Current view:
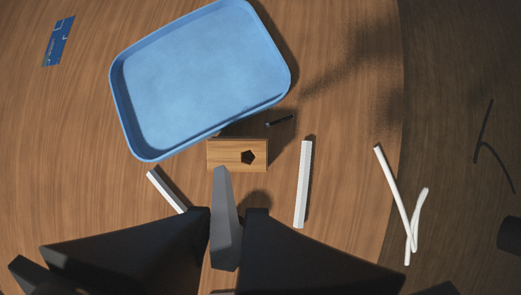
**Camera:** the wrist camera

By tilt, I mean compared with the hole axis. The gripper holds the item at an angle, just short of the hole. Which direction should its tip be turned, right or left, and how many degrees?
Right, 10.2 degrees
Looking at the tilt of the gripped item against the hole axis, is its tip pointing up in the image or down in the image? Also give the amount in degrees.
4.4° up
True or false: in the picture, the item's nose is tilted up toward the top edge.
True
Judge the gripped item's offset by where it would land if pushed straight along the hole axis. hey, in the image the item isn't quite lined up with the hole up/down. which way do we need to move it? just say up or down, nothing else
up
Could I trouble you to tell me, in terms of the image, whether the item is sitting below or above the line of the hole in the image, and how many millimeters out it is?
Below, 3.8 mm
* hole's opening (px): [247, 157]
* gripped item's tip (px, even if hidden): [221, 172]
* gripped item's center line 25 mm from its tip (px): [221, 185]
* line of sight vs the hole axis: 8.3°
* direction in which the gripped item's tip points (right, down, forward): [-0.18, -0.17, 0.97]
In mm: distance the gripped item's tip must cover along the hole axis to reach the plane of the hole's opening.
Can't tell exactly when looking along the axis: roughly 27 to 47 mm. A look from the side would help.
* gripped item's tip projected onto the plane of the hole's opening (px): [230, 161]
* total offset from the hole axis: 14.7 mm
